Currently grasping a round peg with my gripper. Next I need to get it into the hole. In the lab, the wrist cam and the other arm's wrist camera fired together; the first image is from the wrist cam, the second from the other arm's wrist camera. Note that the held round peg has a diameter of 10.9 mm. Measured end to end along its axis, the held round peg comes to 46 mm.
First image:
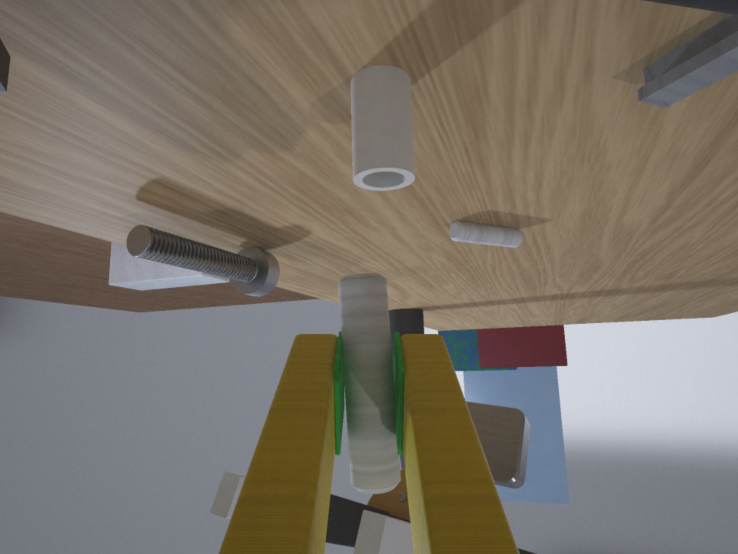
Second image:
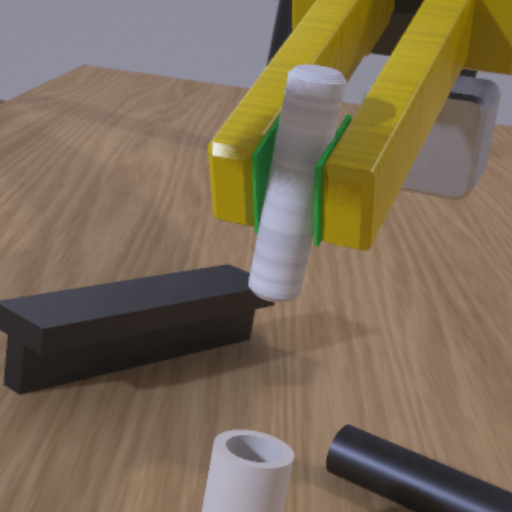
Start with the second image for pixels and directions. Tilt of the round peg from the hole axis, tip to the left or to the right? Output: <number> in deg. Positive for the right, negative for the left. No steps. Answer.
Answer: -1
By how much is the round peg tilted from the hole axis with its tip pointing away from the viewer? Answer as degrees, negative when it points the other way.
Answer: 6
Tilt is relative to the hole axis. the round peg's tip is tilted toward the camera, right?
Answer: no
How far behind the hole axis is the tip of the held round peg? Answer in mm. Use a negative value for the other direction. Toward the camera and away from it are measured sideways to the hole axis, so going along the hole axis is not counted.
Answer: 15.7
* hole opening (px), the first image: (383, 179)
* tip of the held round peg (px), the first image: (361, 275)
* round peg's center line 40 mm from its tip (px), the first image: (374, 457)
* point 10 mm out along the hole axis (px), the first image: (385, 216)
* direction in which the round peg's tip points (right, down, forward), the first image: [-0.07, -0.99, 0.08]
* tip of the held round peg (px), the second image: (273, 293)
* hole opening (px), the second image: (253, 448)
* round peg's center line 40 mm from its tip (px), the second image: (312, 103)
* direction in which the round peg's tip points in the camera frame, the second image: [-0.12, 0.89, 0.45]
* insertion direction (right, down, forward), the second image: [-0.12, 0.93, 0.36]
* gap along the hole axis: 28.1 mm
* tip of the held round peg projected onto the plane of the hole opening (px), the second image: (250, 415)
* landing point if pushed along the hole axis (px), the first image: (358, 157)
